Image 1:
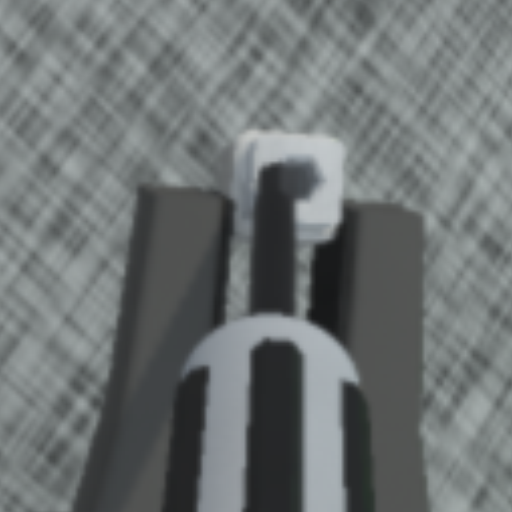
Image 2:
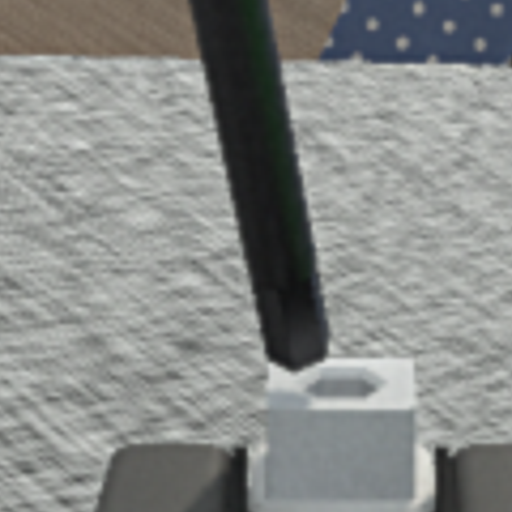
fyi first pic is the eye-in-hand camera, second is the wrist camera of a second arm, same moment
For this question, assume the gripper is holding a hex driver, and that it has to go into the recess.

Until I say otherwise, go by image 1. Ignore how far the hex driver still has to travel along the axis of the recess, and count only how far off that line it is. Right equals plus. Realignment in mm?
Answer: 3.3 mm
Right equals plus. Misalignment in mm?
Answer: -3.3 mm
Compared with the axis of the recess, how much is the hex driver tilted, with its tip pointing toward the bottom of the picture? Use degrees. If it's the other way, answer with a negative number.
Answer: -28
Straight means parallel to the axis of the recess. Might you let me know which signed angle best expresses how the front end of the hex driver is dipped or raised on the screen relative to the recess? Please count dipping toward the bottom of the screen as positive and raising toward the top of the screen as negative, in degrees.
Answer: -28°
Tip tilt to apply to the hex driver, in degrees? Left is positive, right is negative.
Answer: +9°
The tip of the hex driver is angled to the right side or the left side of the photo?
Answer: It is angled to the right side.
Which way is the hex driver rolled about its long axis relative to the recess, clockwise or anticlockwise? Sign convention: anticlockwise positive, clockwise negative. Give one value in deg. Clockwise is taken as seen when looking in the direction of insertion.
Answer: 23
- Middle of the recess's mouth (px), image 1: (297, 180)
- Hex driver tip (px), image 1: (276, 179)
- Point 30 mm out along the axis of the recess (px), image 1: (341, 157)
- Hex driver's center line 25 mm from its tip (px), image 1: (273, 264)
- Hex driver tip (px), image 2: (299, 349)
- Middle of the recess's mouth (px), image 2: (341, 382)
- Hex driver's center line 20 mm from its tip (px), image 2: (262, 169)
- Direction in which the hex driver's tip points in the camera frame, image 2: [0.12, 0.78, 0.61]
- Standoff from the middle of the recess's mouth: 2.9 mm
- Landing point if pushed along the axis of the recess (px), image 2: (299, 384)
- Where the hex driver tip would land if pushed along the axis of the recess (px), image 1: (272, 181)
